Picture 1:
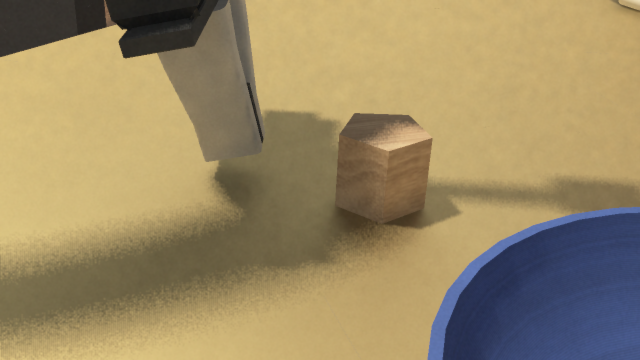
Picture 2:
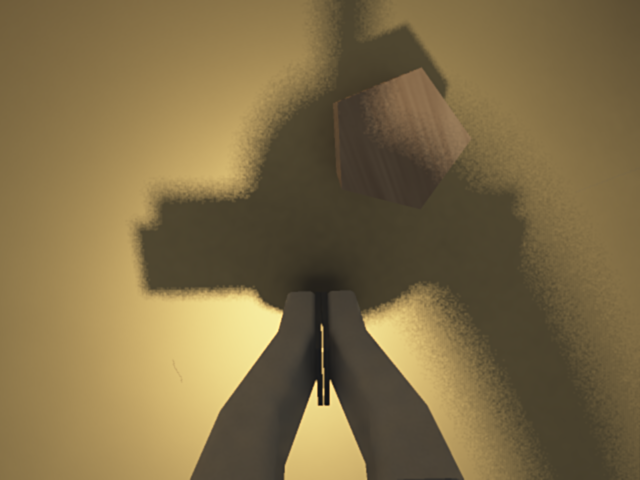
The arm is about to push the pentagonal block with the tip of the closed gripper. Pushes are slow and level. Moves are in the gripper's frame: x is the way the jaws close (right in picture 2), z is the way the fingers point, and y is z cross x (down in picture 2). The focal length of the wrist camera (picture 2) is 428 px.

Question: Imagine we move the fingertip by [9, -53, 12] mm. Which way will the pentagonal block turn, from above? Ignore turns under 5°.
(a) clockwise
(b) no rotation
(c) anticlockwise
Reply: a

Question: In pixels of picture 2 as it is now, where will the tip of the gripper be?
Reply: [350, 150]

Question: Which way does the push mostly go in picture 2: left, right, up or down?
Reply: up

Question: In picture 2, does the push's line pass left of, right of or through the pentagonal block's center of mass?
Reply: Left of it

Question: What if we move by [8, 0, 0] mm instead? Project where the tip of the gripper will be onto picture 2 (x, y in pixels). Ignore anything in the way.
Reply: [347, 318]
